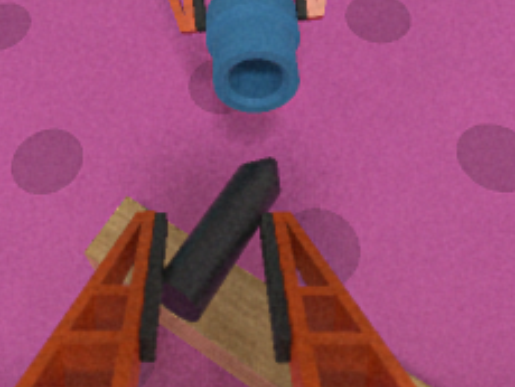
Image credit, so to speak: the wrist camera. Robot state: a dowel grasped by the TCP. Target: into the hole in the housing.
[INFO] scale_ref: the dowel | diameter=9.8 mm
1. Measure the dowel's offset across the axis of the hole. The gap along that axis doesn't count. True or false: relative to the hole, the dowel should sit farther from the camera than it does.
False
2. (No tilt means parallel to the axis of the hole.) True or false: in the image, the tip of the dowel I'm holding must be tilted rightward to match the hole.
False
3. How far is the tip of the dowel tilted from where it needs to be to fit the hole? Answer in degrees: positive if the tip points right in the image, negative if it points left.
+31°
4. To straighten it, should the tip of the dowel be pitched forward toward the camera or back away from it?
The tip should be pitched forward toward the camera.
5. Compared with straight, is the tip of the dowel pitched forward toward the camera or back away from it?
The tip is pitched back away from the camera.
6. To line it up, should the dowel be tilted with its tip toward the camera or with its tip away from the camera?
Tilt it 4° with its tip toward the camera.
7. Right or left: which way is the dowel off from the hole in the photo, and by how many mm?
Right, 1.9 mm
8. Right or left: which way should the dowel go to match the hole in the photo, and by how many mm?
Left, 1.9 mm
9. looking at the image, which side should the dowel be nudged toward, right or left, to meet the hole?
left
